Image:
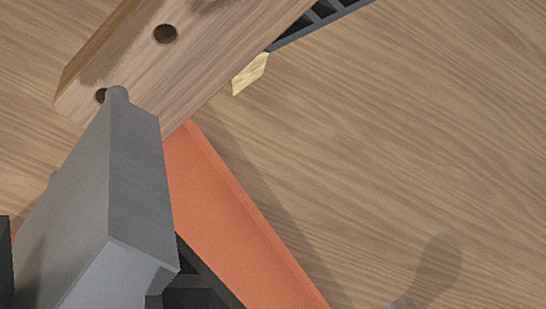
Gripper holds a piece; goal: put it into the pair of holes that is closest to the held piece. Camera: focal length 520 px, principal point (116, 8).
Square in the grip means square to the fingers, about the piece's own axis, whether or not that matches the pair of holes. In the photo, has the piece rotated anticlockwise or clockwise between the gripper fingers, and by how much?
It has rotated 31° clockwise between the fingers.
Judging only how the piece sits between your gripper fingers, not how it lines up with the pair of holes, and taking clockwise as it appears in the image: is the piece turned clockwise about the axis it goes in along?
Yes
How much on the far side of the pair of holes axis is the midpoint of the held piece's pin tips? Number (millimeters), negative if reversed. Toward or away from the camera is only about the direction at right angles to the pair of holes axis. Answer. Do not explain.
5.3
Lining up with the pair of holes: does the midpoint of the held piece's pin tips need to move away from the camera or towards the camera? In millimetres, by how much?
towards, 5.3 mm
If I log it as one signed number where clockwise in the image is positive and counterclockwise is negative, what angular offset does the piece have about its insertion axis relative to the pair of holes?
-6°
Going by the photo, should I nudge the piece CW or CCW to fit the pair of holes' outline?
Nudge it 6° CW.
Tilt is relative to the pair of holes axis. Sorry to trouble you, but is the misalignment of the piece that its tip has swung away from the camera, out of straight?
Yes
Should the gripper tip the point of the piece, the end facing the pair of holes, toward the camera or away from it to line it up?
Toward the camera
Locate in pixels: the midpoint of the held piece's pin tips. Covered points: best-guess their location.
(87, 137)
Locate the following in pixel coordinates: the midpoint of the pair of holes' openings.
(134, 67)
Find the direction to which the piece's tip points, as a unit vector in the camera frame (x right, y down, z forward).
[0.00, -0.33, 0.94]
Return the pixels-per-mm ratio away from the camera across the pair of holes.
3.0
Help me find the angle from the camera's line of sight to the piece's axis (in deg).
33°
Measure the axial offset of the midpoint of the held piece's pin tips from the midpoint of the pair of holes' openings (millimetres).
24.9 mm
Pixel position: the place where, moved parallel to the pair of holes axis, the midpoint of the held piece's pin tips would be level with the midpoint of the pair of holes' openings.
(100, 77)
